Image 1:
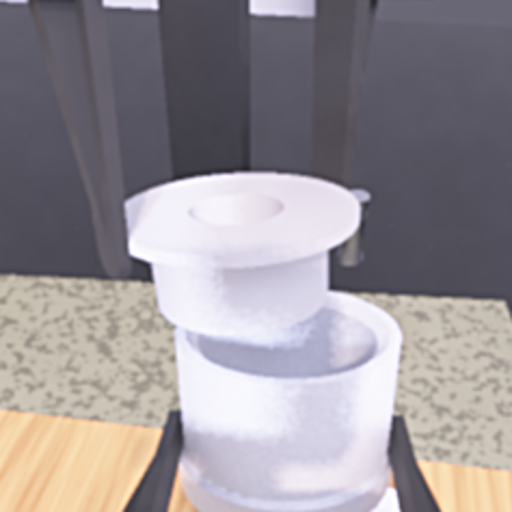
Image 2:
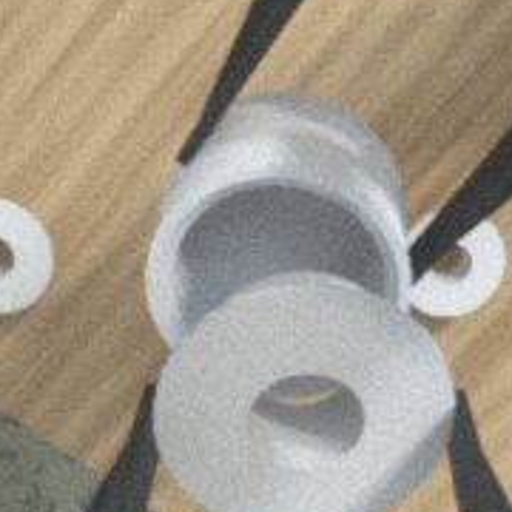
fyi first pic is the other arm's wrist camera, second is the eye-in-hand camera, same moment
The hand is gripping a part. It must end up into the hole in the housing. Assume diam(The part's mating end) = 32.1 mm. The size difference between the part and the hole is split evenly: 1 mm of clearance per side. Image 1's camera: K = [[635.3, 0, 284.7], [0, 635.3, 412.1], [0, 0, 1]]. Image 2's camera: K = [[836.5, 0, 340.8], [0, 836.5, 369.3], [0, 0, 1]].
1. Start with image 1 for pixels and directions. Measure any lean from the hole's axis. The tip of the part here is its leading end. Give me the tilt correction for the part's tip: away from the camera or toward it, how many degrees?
Toward the camera, 3°

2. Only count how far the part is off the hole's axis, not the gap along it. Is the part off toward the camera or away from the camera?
away from the camera

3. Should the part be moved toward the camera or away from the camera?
toward the camera

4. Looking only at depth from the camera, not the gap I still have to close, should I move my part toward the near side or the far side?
Toward the near side.

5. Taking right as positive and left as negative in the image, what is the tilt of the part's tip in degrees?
3°

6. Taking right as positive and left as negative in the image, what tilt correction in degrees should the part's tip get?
-3°

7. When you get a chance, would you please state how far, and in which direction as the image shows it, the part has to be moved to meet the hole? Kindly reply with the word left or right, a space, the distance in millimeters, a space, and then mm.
right 8.5 mm

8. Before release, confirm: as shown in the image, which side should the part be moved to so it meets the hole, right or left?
Right

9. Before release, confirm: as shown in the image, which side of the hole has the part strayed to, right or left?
Left
